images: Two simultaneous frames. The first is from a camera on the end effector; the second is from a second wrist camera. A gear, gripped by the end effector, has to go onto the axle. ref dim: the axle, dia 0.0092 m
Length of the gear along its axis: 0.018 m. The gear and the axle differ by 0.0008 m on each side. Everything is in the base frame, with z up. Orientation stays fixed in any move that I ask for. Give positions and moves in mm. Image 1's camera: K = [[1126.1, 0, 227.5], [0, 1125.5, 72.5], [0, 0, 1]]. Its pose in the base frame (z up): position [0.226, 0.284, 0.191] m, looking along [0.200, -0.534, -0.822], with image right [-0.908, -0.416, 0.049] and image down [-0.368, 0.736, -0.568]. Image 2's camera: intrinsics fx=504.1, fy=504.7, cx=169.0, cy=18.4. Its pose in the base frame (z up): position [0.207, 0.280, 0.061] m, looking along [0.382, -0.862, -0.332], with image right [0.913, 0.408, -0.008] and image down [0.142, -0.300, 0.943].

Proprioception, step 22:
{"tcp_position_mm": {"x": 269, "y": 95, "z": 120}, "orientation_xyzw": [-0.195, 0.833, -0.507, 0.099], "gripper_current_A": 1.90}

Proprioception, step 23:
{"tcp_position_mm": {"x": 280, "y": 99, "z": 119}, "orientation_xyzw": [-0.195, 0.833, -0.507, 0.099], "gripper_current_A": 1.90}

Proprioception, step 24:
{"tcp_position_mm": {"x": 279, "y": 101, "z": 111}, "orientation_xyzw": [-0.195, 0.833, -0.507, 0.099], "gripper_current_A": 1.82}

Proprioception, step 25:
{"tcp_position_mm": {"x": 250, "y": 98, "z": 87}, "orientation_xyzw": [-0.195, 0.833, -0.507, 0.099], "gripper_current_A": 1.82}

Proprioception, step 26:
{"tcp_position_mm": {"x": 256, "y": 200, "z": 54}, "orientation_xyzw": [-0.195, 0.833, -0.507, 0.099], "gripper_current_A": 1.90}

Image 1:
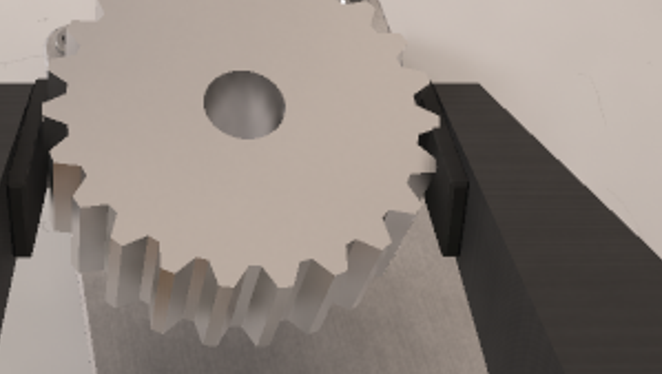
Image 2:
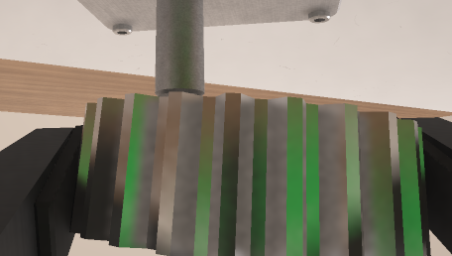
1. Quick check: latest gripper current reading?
1.90 A

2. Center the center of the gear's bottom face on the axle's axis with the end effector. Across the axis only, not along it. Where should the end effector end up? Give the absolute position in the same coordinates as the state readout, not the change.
{"x": 250, "y": 188, "z": 54}
